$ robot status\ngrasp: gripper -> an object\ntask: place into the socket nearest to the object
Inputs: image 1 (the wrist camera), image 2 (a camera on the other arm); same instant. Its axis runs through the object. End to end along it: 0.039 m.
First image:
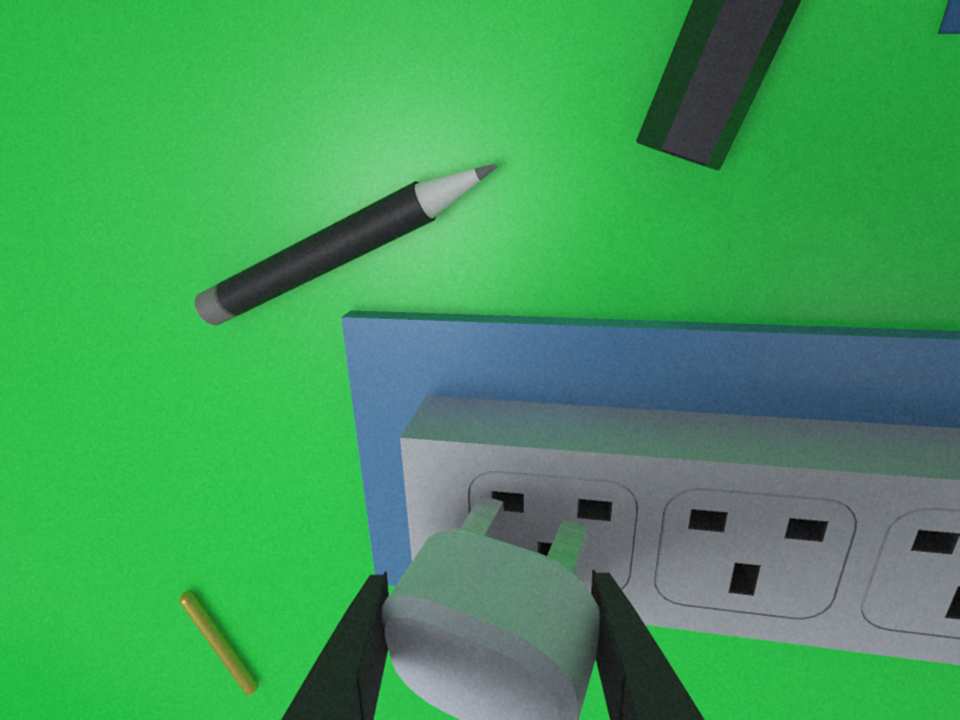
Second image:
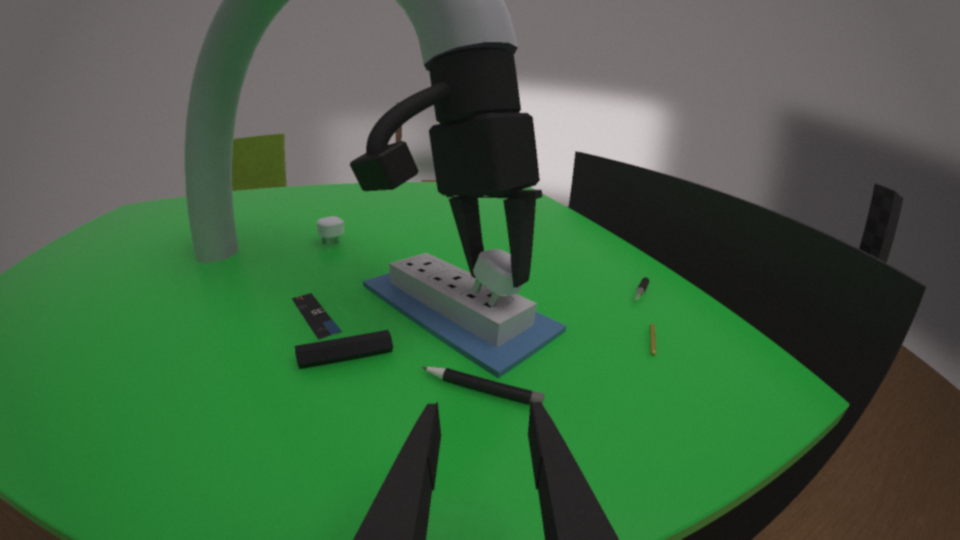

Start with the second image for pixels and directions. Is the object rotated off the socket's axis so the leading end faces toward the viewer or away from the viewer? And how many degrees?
Away, 4 degrees
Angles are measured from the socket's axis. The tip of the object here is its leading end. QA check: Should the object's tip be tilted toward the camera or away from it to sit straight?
The tip should be tilted 4° toward the camera.
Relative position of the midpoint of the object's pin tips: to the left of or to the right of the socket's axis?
Right
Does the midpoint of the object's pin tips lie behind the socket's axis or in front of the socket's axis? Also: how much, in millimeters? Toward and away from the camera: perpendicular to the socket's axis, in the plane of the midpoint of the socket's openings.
In front, 2.5 mm
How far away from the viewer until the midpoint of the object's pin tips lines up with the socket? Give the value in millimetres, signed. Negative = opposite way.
+2.5
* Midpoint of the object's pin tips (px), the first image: [533, 540]
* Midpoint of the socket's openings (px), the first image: [549, 535]
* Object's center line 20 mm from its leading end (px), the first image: [503, 605]
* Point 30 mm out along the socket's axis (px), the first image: [540, 632]
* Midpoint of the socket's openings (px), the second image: [486, 297]
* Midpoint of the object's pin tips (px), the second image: [490, 296]
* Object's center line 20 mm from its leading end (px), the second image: [497, 278]
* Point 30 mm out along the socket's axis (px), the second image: [488, 267]
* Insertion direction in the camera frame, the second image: [-0.06, 0.92, 0.39]
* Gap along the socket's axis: 2.6 mm
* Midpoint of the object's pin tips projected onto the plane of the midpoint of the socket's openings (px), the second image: [489, 298]
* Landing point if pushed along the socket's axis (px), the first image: [534, 534]
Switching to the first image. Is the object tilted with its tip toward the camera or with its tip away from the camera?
It's tilted 9° with its tip toward the camera.
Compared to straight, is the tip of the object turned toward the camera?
Yes
